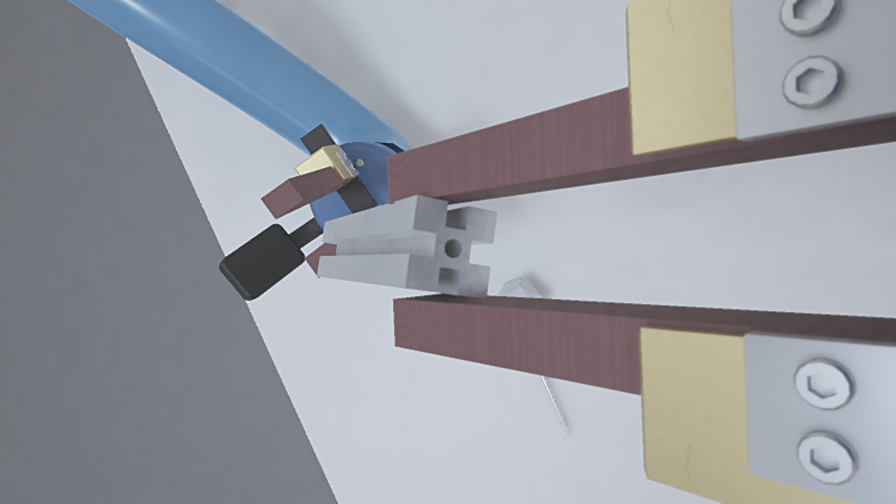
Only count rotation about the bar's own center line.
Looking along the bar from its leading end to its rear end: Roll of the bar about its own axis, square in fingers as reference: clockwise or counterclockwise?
Counterclockwise

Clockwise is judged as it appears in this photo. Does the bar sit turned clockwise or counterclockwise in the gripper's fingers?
Clockwise
